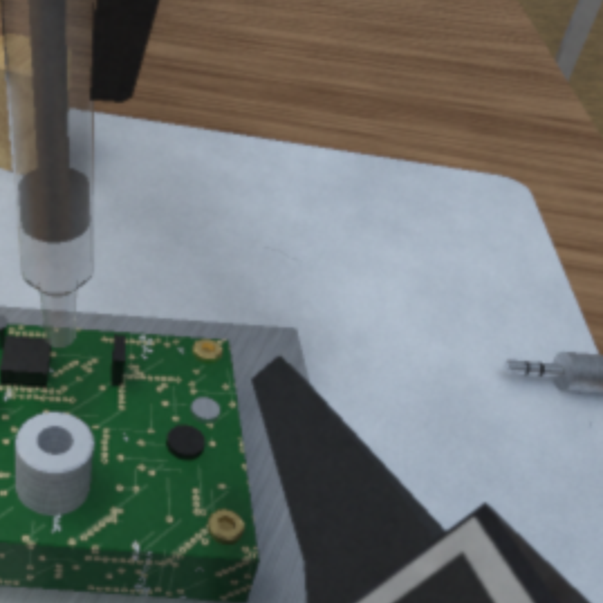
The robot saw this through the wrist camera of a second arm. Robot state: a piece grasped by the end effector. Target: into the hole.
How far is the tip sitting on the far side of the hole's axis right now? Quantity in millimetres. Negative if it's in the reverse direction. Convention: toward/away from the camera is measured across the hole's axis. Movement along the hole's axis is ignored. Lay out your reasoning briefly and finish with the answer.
Tip at [60, 336], hole at [55, 440]
Gap along the axis ≈ 25.0 mm
Pushed straight in, it lands at [54, 445]
Its miss has a component of 5.5 px to the near side
Scale that way ≈ 4.54 px/mm
Offset = 5.5 / 4.54 = 1.2 mm
Answer: -1.2
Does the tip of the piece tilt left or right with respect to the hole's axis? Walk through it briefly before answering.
Tip at [60, 336]
50 mm back along its center line: [48, 27]
If it were straight, that would be at [76, 20]
The difference has a component of 27.3 px left
At about 8.57 px/mm, that's 27.3 / 8.57 = 3.2 mm
Its top leans asin(3.2 / 50) = 4° that way, so its tip points right
Answer: right
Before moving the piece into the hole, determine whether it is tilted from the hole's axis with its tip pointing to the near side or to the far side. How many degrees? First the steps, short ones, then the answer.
If it were straight, the piece would be seen about 48° from end-on
It's seen about 45° from end-on
Its top leans 48 - 45 = 3° to the near side, so its tip points to the far side
Answer: 3 deg to the far side
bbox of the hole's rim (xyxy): [36, 426, 73, 454]
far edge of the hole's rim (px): [55, 426]
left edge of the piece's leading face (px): [45, 336]
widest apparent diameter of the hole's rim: 37 px
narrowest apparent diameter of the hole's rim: 29 px
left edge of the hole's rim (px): [36, 439]
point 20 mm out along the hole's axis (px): [59, 355]
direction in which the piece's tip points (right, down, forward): [0.00, 0.79, 0.62]
